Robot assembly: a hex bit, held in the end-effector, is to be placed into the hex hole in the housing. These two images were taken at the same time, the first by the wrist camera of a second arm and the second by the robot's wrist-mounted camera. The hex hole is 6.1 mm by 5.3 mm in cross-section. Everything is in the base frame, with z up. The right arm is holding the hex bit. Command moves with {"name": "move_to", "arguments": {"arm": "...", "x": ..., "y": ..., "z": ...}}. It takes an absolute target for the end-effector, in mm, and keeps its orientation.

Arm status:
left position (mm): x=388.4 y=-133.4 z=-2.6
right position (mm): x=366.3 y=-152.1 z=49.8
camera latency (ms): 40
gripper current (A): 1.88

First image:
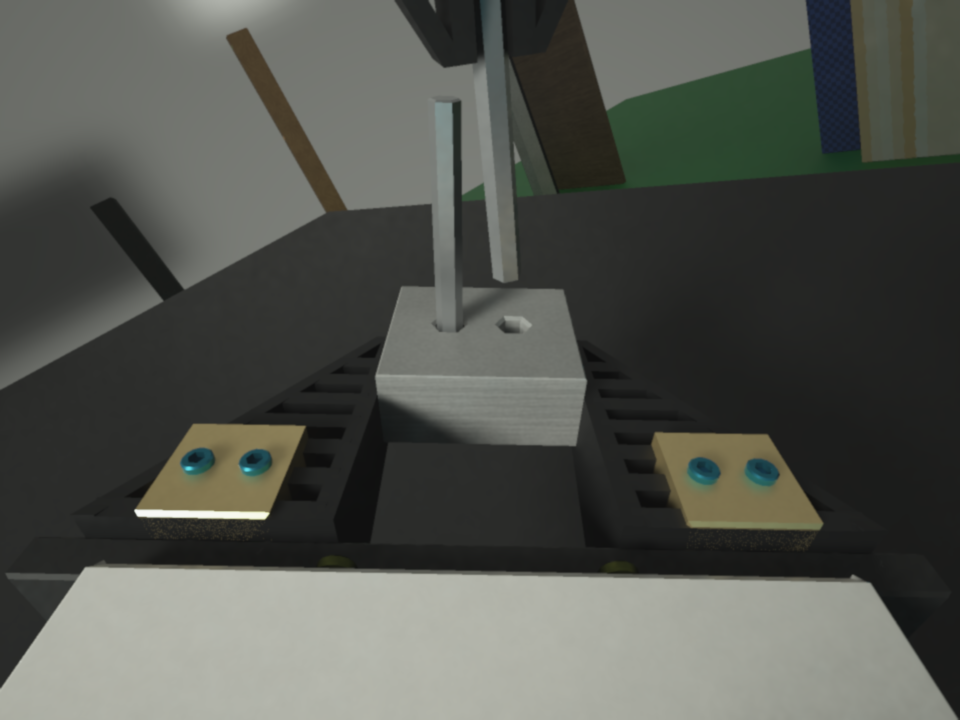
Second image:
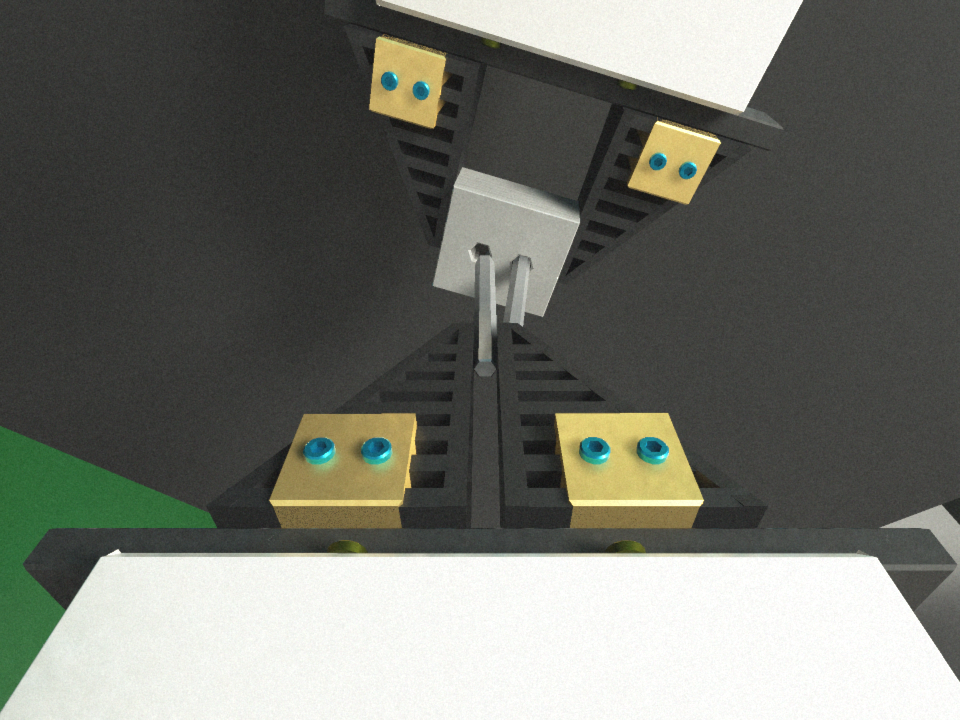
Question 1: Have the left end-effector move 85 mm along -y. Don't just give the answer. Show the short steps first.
Now at x=388.4 y=-133.4 z=-2.6
Move by x=0.0 y=-85.0 z=0.0
x: 388.4 + 0.0 = 388.4
y: -133.4 - 85.0 = -218.4
z: -2.6 + 0.0 = -2.6
Answer: {"name": "move_to", "arguments": {"arm": "left", "x": 388.4, "y": -218.4, "z": -2.6}}
